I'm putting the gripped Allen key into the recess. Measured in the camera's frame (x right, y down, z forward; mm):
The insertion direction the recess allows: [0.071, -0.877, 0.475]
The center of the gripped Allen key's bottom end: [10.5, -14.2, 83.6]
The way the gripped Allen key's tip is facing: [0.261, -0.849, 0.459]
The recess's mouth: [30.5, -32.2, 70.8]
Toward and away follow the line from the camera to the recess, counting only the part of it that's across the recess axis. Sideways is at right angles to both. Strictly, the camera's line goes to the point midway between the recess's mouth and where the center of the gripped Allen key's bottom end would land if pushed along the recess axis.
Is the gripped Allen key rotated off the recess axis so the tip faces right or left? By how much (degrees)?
right, 11°
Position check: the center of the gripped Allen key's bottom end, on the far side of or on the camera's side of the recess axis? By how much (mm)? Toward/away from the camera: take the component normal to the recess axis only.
far side, 13.7 mm
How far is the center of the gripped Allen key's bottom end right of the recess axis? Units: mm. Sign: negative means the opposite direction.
-24.0
